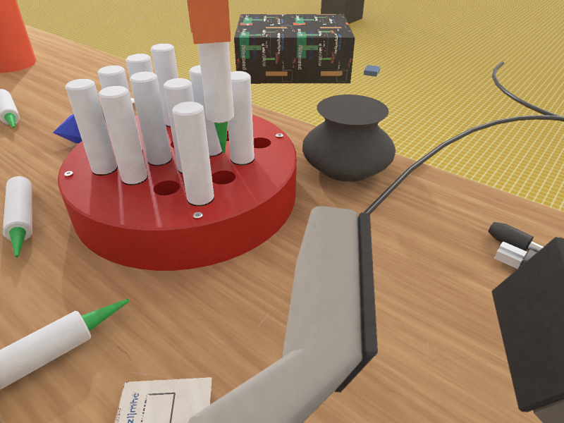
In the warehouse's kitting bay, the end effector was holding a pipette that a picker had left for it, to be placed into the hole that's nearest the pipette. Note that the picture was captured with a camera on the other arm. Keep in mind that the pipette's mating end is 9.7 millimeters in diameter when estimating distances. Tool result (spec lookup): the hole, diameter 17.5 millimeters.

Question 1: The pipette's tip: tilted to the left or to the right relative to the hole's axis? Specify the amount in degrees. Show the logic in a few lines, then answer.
Tip at [223, 152]
50 mm back along its center line: [216, 78]
If it were straight, that would be at [216, 77]
The difference has a component of 0.3 px to the left
At about 1.72 px/mm, that's 0.3 / 1.72 = 0.2 mm
Its rear end leans asin(0.2 / 50) = 0° that way
Final answer: 0°
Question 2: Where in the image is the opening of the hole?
[222, 177]
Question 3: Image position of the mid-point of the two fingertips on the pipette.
[210, 36]
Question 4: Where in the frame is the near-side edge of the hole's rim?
[223, 184]
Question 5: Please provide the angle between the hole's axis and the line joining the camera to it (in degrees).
57°
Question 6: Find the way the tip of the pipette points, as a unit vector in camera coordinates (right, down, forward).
[0.00, 0.78, 0.63]
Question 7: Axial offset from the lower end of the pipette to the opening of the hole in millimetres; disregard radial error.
19.3 mm
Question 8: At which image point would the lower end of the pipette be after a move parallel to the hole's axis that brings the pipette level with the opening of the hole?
[226, 177]
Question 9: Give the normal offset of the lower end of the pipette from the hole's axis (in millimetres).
2.2 mm
